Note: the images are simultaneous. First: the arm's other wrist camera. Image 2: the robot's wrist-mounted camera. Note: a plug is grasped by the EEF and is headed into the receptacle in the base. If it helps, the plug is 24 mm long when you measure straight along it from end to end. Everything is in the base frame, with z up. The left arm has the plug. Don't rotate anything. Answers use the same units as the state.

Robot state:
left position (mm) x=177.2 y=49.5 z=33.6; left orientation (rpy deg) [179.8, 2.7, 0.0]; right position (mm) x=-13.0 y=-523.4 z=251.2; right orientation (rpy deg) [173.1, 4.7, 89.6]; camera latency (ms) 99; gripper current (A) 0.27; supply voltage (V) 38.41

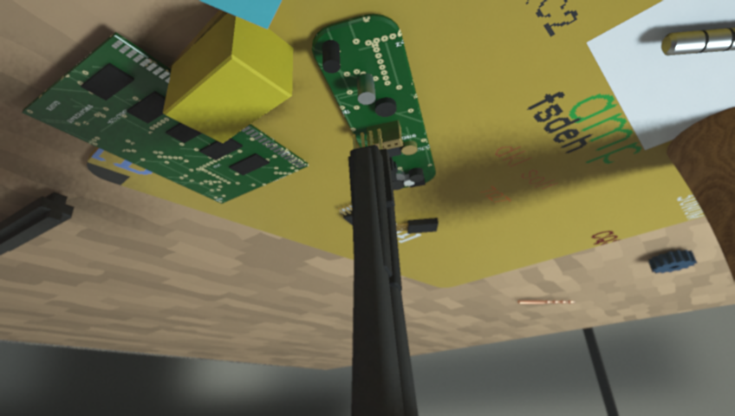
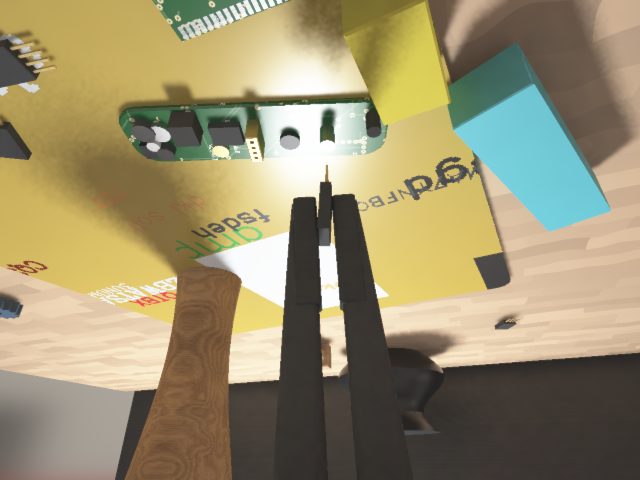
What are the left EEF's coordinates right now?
x=177.2 y=49.5 z=33.6
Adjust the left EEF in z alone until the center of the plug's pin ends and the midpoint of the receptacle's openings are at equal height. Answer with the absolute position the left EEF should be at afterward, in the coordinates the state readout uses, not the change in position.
x=177.2 y=49.5 z=22.0
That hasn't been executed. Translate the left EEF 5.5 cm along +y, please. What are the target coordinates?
x=177.2 y=104.5 z=33.6
